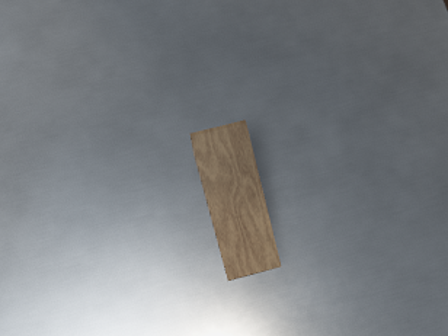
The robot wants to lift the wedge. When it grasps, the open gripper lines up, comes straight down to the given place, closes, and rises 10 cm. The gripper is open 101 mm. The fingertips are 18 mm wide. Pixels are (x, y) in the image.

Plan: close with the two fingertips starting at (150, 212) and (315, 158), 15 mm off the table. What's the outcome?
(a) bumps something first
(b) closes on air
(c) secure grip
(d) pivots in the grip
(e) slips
c
